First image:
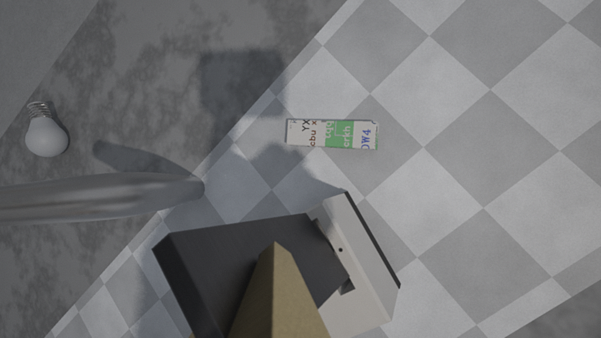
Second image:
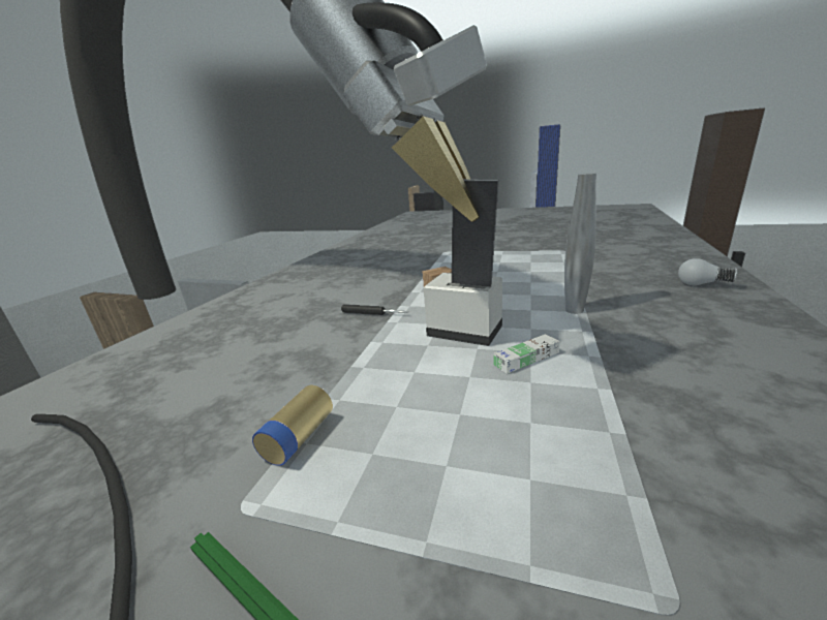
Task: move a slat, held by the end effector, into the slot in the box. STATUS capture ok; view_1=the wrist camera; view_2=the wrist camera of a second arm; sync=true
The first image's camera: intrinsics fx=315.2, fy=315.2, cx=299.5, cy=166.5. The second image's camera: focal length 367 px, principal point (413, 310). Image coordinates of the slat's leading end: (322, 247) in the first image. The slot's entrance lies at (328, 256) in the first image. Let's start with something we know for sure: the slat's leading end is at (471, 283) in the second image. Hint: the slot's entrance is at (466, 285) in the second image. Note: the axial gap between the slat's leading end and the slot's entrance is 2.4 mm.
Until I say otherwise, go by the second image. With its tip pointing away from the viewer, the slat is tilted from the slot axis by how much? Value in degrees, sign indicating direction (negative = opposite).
3
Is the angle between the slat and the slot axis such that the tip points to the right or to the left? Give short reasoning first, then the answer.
Tip at (471, 283)
50 mm back along its center line: (473, 229)
If it were straight, that would be at (470, 229)
The difference has a component of 3.5 px to the right
At about 1.18 px/mm, that's 3.5 / 1.18 = 3.0 mm
Its rear end leans asin(3.0 / 50) = 3° that way, so its tip points to the left
Answer: Left
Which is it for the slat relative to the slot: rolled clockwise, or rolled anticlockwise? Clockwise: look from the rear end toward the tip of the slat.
Anticlockwise
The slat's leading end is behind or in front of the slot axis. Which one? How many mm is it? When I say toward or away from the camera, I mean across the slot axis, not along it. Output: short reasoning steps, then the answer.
The second image: tip at (471, 283), slot at (466, 285)
The first image: tip at (322, 247), slot at (328, 256)
Let g be the gap along the axis, d the offset away from the second image's camera, and s the offset to the right in the second image
s ≈ 4.9 mm
In the second image it looks 1.6 mm out along the axis: 0.94 g + 0.34 d = 1.6
In the first image it looks -0.4 mm out along the axis: 0.38 g + 0.92 d + 0.1 s = -0.4
Solving: g = 2.4 mm, d = -2.0 mm
Answer: In front, 2.0 mm
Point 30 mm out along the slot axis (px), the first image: (307, 275)
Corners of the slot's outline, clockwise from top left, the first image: (303, 225), (316, 217), (355, 288), (340, 295)
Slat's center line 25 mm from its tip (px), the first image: (303, 256)
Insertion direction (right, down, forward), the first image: [0.37, 0.00, 0.93]
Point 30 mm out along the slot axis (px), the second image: (465, 254)
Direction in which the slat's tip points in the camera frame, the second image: [0.03, 0.89, 0.45]
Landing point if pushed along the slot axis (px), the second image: (471, 286)
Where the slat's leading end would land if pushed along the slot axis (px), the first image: (323, 246)
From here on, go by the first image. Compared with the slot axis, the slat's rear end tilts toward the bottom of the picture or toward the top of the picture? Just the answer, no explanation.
Up
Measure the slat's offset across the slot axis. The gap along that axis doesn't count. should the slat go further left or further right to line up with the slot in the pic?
further right
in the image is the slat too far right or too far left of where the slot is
too far left
